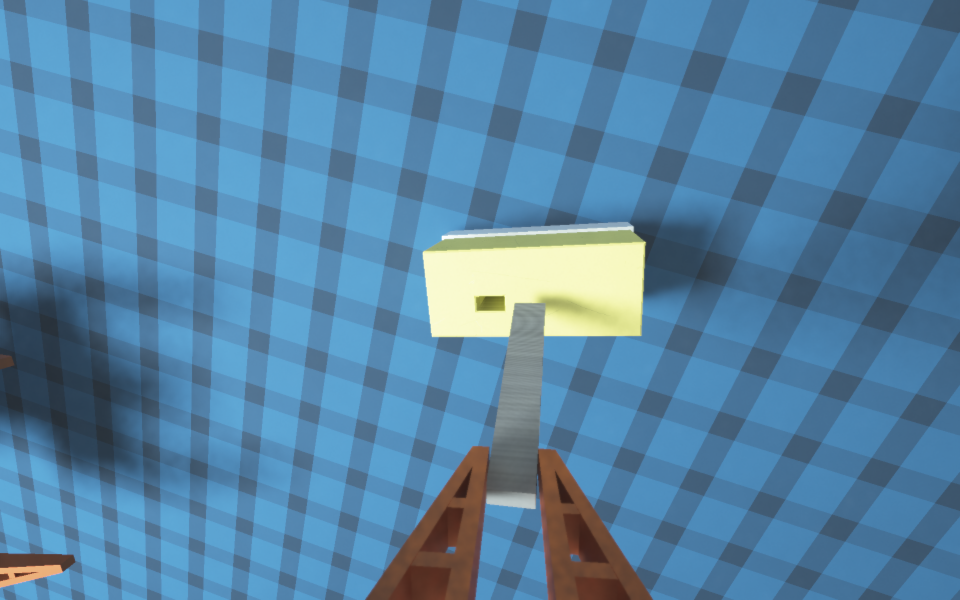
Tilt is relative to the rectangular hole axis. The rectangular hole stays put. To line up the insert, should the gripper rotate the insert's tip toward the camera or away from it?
Rotate the tip 16.1° away from the camera.
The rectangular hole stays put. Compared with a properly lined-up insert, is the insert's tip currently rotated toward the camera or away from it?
The tip is rotated 16.1° toward the camera.
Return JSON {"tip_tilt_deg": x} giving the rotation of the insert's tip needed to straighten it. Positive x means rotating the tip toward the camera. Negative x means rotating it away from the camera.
{"tip_tilt_deg": -16.1}
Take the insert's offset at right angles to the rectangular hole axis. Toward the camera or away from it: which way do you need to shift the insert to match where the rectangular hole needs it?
Away
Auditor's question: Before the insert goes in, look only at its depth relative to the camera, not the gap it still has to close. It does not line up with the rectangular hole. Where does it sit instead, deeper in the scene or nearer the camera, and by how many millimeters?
Nearer the camera, 6 mm
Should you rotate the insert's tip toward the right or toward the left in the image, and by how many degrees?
Toward the right, 5.7°
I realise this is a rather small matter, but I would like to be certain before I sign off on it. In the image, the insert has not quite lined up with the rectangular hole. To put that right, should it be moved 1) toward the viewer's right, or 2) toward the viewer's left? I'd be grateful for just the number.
2
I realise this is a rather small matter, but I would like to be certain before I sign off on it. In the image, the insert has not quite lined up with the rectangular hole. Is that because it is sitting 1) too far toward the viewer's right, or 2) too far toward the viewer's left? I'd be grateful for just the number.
1
